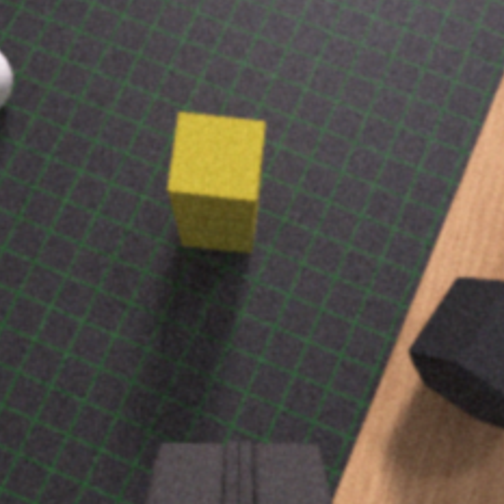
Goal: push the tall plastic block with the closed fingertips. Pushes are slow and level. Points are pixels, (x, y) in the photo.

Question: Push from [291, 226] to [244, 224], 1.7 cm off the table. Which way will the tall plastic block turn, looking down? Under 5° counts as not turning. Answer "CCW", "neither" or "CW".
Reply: CW
